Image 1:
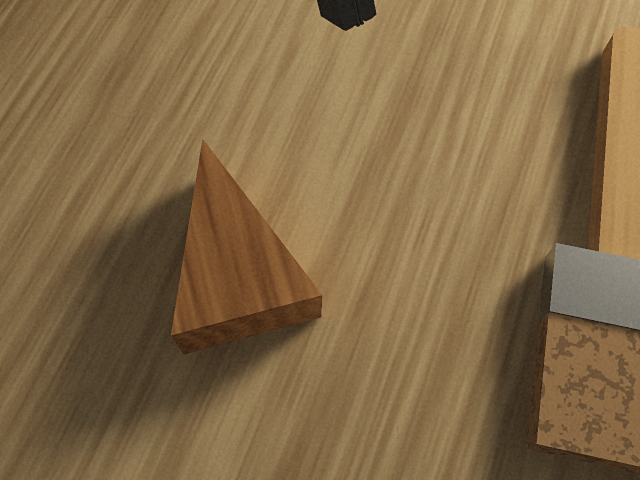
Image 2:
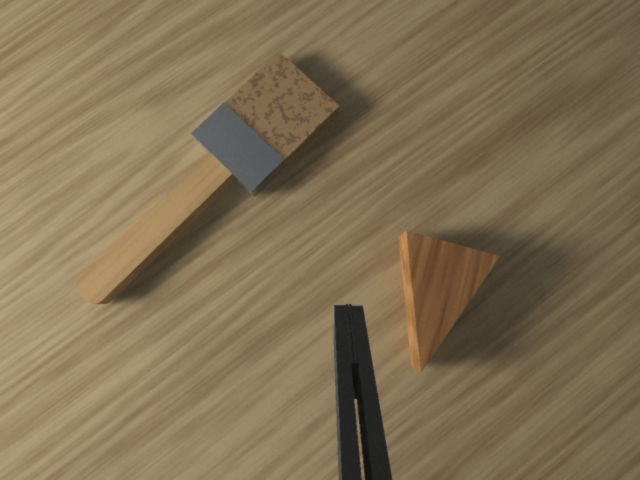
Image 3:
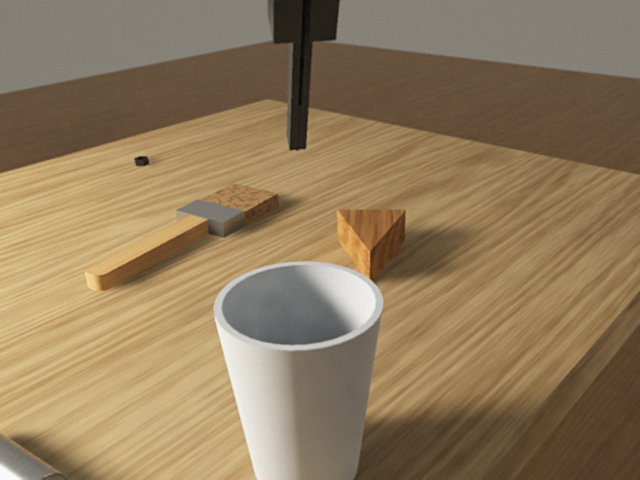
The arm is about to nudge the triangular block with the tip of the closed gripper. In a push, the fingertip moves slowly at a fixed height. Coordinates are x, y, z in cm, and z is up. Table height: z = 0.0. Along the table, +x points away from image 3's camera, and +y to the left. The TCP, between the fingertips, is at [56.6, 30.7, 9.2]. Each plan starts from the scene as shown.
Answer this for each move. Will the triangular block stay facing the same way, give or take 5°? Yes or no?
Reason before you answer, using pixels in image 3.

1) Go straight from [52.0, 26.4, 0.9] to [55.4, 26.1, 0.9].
Center of mass: [370, 238]
Path: [369, 293] to [369, 267]
The line of the push goes through the center of mass.
That leaves almost no lever to turn it.
Answer: Yes

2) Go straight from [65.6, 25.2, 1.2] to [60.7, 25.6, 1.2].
Center of mass: [370, 238]
Path: [372, 202] to [371, 228]
Looking along the push, its line passes 0.1 cm left of the center of mass.
That leaves almost no lever to turn it.
Answer: Yes

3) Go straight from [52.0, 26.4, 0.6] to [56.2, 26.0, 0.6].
Center of mass: [370, 238]
Path: [369, 298] to [370, 265]
The line of the push goes through the center of mass.
That leaves almost no lever to turn it.
Answer: Yes
